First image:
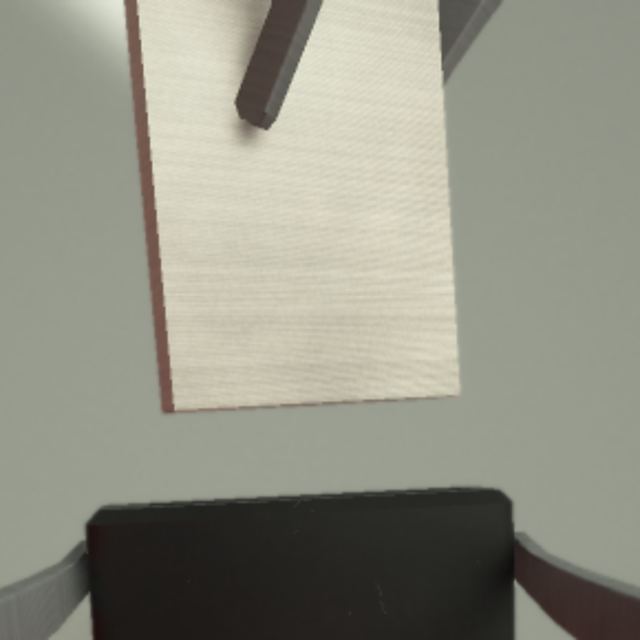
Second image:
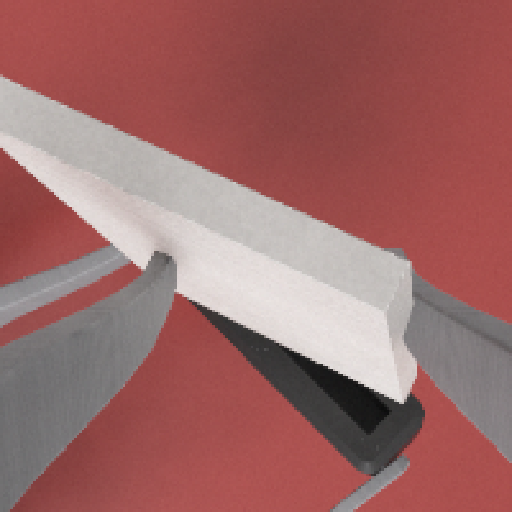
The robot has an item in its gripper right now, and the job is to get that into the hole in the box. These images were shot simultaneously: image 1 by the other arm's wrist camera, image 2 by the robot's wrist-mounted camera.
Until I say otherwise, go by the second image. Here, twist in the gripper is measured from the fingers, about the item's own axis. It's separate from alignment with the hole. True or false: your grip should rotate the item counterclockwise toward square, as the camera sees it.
True

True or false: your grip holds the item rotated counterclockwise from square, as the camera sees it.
False

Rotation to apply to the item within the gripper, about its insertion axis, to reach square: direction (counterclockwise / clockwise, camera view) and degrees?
counterclockwise, 27.5°

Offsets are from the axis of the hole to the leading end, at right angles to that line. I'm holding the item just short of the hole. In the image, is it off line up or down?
down

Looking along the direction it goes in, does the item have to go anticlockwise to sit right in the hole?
No

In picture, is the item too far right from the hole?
Yes
